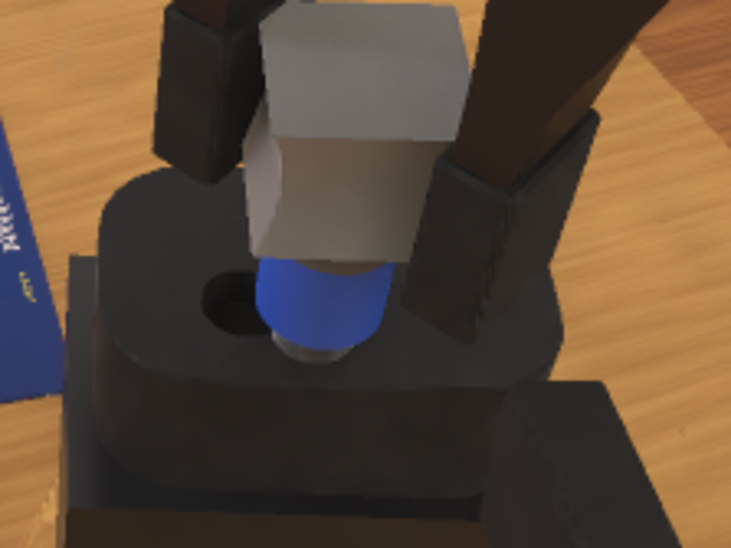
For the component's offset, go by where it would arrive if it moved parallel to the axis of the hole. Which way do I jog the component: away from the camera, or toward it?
away

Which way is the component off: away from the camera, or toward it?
toward

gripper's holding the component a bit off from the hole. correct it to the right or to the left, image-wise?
to the left
